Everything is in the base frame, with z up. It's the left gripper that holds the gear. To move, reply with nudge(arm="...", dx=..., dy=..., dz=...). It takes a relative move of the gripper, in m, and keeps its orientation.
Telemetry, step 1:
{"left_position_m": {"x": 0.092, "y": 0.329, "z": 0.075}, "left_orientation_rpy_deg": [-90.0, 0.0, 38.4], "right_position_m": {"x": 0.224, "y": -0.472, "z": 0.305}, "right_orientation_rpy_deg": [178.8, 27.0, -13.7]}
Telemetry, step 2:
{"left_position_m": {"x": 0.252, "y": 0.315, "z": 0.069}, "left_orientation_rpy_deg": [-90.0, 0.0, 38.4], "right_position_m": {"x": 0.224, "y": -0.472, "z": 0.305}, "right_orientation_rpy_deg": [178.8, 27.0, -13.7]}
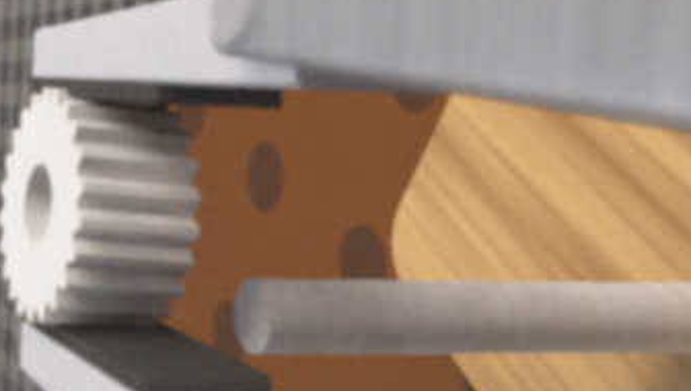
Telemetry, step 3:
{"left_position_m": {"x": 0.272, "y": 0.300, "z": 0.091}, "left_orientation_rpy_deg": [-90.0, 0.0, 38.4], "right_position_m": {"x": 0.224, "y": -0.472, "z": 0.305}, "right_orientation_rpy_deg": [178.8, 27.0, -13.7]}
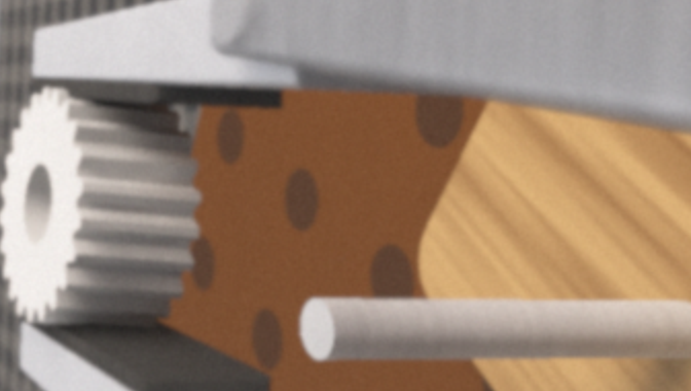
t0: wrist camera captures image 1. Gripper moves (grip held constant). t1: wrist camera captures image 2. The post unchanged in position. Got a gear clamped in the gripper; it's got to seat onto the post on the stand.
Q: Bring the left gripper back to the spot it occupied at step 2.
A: nudge(arm="left", dx=-0.020, dy=0.015, dz=-0.022)
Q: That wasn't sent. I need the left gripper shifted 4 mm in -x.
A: nudge(arm="left", dx=-0.004, dy=0.000, dz=0.000)
